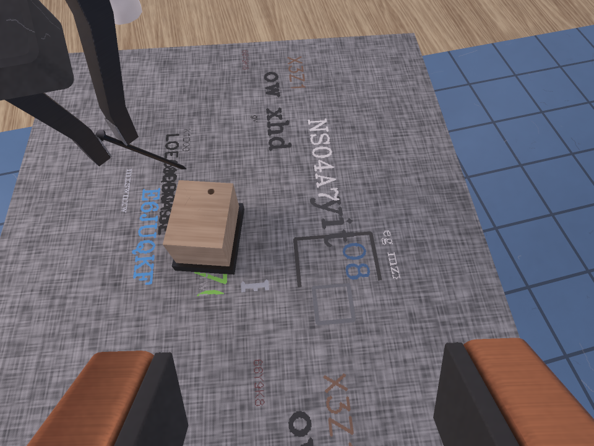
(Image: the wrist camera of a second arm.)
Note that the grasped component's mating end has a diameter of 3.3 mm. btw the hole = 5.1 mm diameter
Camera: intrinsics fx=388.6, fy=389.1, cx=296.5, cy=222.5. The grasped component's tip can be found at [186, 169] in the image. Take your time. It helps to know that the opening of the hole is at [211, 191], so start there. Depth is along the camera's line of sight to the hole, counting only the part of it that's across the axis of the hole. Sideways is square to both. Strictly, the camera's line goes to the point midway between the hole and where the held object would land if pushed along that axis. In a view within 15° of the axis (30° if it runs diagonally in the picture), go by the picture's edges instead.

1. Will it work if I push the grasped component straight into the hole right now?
No. Swing the grasped component's rear end 29° to the right and 8° further from the camera, pivoting on its lower end. Shift the grasped component 11.1 mm to the right and 25.0 mm nearer to the camera. Then guide it straight in.
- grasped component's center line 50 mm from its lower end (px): [137, 149]
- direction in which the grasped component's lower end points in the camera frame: [0.39, 0.12, 0.91]
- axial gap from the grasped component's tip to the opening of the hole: 3.6 mm
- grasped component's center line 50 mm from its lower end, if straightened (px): [167, 124]
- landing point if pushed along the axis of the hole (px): [187, 171]
